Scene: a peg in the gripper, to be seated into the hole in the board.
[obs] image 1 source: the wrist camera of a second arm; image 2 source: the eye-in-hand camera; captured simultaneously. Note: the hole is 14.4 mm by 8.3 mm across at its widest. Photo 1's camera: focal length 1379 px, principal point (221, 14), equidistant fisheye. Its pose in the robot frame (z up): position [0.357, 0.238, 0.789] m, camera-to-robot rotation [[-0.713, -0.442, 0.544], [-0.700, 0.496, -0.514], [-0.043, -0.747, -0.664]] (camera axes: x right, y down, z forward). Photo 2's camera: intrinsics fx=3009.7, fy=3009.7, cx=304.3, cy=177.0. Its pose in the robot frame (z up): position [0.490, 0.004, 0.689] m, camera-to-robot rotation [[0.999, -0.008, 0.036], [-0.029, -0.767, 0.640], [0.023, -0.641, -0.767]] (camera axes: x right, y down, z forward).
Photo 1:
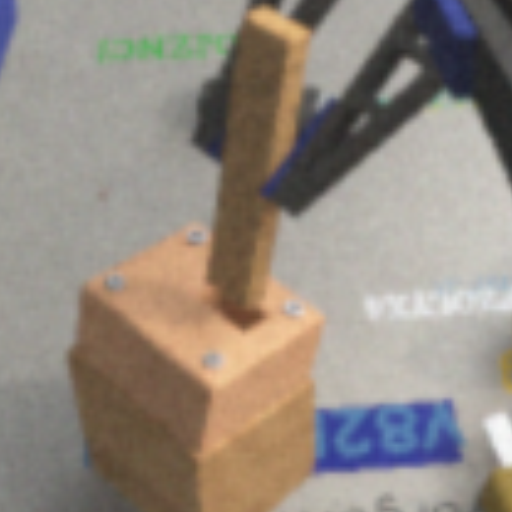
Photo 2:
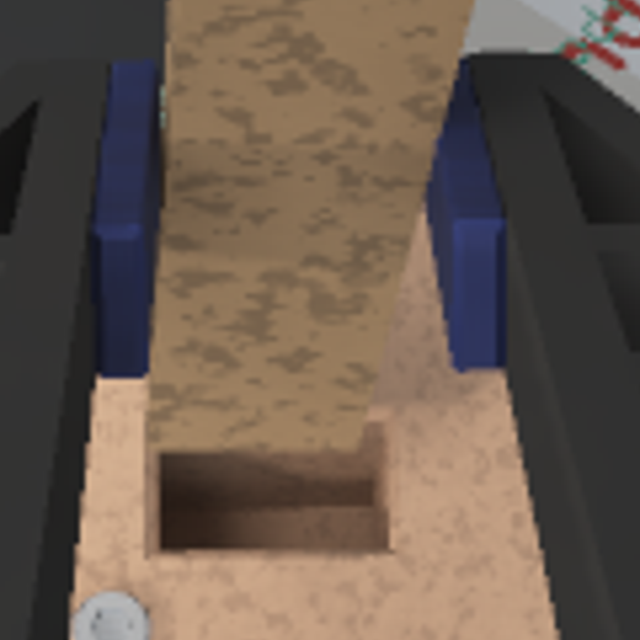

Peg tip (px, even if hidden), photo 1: (234, 292)
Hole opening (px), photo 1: (233, 306)
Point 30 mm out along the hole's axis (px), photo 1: (253, 206)
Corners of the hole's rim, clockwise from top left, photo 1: (199, 296), (223, 281), (268, 315), (244, 331)
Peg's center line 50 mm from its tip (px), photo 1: (263, 107)
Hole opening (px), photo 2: (272, 481)
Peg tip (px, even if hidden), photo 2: (251, 402)
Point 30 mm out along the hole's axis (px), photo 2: (283, 294)
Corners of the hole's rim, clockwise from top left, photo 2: (156, 420), (385, 417), (390, 544), (156, 547)
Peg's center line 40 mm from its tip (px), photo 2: (296, 116)
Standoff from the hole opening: 6.9 mm
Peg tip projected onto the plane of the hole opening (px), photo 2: (249, 441)
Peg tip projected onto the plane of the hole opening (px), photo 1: (230, 314)
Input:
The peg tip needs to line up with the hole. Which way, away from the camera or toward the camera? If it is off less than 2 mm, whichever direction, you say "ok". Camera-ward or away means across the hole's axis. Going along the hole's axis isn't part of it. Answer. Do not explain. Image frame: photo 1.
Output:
Away
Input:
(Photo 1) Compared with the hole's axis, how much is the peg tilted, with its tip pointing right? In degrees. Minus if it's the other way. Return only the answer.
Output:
+1.6
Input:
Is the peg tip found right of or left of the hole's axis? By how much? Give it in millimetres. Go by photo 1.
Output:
Left, 0.5 mm
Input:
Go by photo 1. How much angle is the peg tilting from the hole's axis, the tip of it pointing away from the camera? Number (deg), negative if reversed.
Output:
-1.8
